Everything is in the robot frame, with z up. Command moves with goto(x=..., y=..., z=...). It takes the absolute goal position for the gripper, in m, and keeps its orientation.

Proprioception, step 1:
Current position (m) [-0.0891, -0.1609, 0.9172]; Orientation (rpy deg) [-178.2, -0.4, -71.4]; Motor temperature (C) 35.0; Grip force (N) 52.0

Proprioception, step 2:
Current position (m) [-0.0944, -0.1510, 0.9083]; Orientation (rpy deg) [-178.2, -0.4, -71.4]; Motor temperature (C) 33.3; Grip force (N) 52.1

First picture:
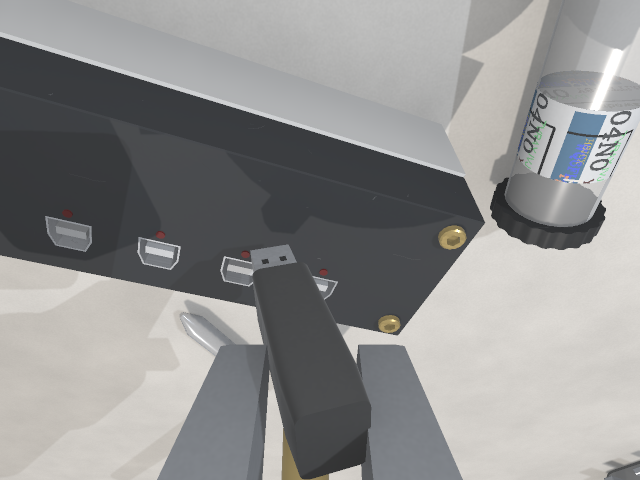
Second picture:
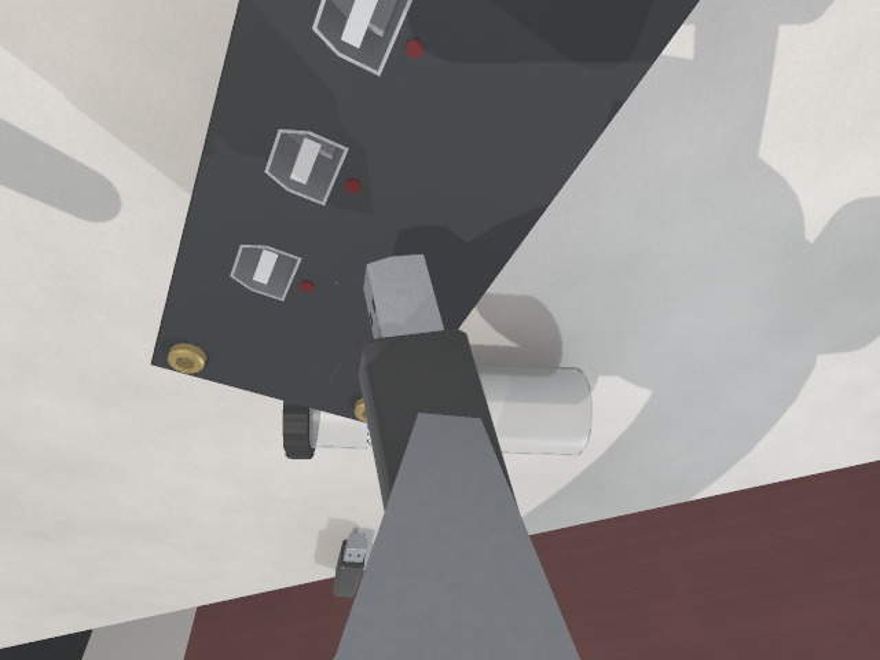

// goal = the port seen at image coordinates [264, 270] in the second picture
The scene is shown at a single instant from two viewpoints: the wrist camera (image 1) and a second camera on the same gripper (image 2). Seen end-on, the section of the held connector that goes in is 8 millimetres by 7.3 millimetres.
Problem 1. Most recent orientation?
[-178.2, -0.4, -71.4]

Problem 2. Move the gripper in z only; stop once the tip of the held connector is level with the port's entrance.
goto(x=-0.0944, y=-0.1510, z=0.8993)

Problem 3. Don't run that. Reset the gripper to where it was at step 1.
goto(x=-0.0891, y=-0.1609, z=0.9172)

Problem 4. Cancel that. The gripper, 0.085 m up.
goto(x=-0.0944, y=-0.1510, z=0.9933)
